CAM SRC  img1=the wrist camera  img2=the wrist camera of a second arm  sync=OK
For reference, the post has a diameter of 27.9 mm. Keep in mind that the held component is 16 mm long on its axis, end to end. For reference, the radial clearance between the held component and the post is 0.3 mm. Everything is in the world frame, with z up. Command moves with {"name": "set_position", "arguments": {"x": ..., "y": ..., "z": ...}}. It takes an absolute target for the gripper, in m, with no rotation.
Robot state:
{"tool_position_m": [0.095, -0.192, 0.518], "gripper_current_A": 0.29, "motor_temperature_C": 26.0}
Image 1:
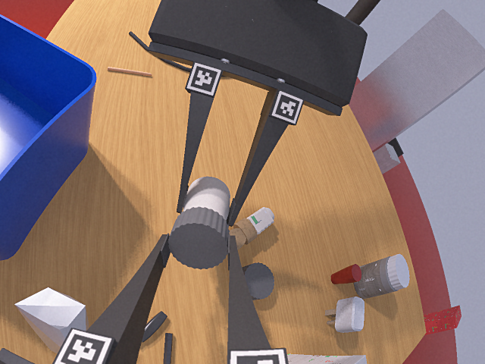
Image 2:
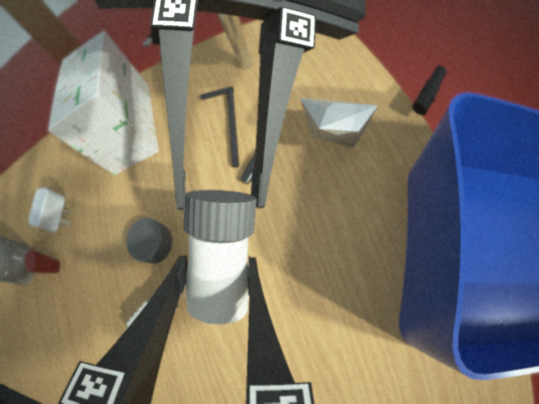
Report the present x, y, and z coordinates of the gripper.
[0.095, -0.192, 0.518]

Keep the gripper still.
{"name": "set_position", "arguments": {"x": 0.095, "y": -0.192, "z": 0.518}}
